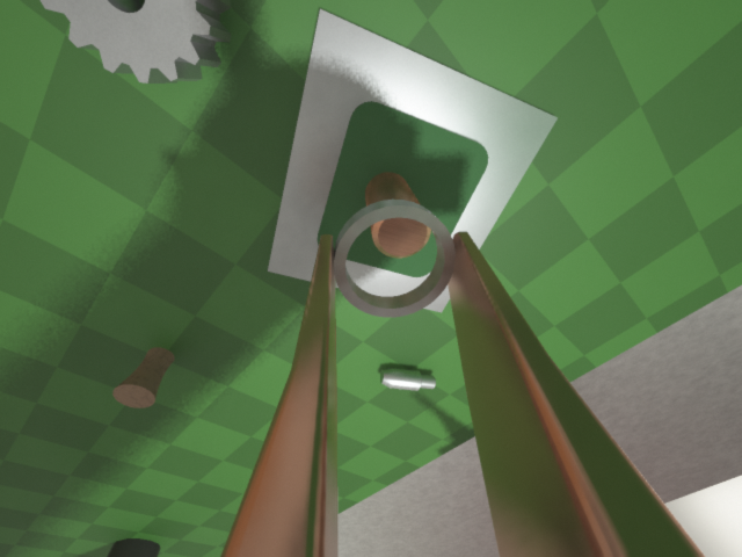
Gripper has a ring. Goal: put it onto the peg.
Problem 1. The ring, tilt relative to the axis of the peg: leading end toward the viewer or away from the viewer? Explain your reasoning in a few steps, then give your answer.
If it were straight, the ring would be seen about 30° from end-on
It's seen about 26° from end-on
Its back end leans 30 - 26 = 4° toward the viewer, so its leading end points away from the viewer
Answer: Away
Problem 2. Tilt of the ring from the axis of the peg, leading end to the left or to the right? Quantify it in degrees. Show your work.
Leading end at (391, 256)
10 mm back along its center line: (397, 269)
If it were straight, that would be at (395, 272)
The difference has a component of 2.1 px to the right
At about 3.35 px/mm, that's 2.1 / 3.35 = 0.6 mm
Its back end leans asin(0.6 / 10) = 3° that way, so its leading end points to the left
Answer: Left, 3°
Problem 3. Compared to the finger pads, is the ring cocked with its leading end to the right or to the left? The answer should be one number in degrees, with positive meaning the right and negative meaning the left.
-2
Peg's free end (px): (402, 234)
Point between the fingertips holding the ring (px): (392, 248)
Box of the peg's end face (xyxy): [378, 211, 427, 256]
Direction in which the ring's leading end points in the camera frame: [-0.10, -0.45, 0.89]
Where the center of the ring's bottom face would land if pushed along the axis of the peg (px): (385, 236)
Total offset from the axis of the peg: 6.3 mm
